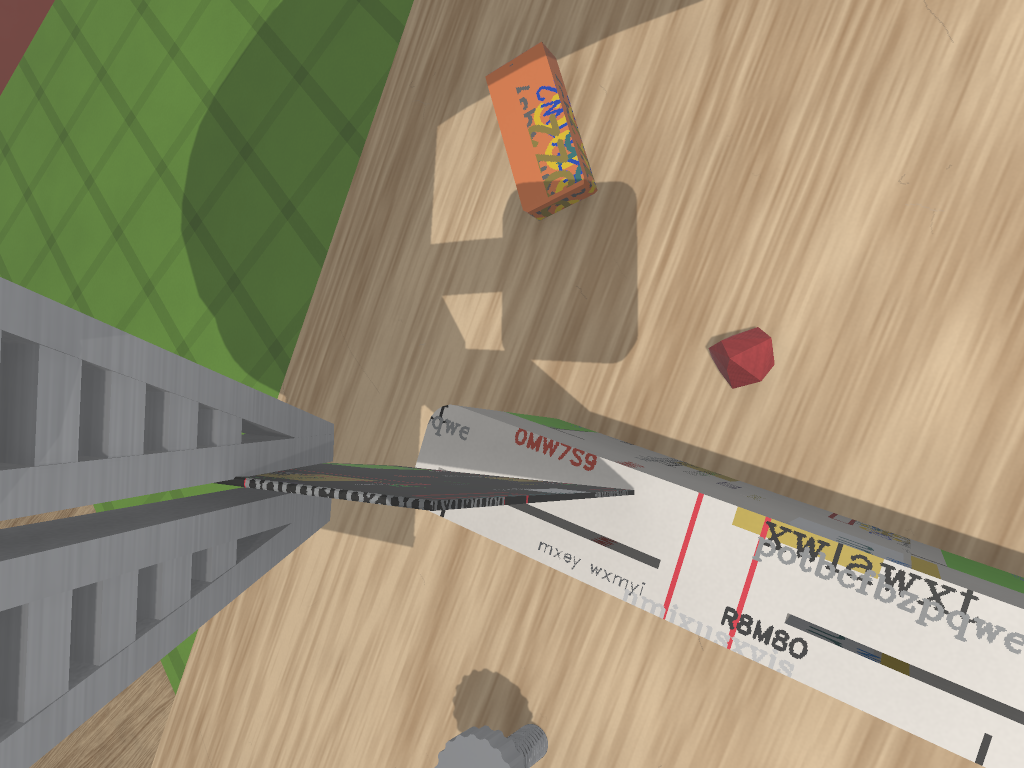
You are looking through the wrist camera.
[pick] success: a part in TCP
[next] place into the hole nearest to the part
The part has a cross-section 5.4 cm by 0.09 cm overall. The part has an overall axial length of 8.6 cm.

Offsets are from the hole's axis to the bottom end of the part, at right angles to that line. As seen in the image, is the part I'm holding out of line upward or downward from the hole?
upward
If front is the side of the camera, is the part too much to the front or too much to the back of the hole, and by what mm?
Too much to the back, 4 mm.
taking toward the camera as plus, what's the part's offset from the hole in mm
-4 mm
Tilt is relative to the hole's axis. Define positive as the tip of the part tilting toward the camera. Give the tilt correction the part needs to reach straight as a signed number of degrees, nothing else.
8
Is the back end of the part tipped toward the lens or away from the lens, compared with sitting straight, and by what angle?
Toward the lens, 8°
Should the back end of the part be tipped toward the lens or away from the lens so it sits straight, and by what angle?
Away from the lens, 8°
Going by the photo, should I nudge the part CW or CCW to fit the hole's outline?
Nudge it 14° CW.
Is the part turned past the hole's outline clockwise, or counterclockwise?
counterclockwise
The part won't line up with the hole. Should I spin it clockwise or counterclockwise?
Spin it 14° clockwise.
